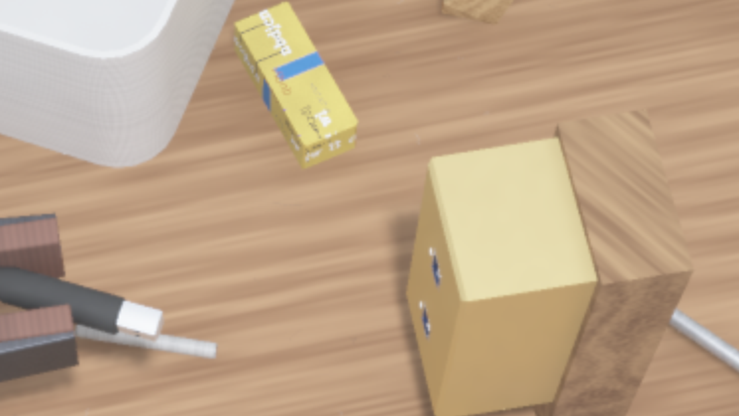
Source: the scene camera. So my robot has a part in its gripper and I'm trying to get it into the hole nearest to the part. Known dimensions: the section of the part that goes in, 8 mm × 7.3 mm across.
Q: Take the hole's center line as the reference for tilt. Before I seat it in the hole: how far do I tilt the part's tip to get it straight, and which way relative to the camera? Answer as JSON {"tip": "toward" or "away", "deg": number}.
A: {"tip": "away", "deg": 13.6}
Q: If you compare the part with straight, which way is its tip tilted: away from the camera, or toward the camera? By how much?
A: Toward the camera, 13.6 degrees
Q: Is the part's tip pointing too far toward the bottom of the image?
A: Yes
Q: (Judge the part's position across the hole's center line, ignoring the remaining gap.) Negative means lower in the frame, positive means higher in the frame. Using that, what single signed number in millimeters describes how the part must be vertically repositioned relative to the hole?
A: +3.3 mm
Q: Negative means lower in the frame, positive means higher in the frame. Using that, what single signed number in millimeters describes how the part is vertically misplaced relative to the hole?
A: -3.3 mm
